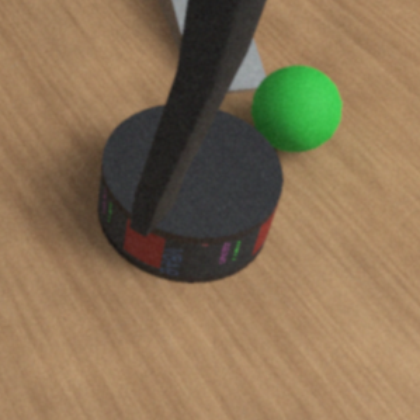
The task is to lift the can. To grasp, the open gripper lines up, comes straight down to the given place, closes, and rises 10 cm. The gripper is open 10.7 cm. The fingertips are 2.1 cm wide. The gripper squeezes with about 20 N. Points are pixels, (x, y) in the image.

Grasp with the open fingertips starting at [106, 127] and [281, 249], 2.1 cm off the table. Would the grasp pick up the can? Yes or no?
Yes
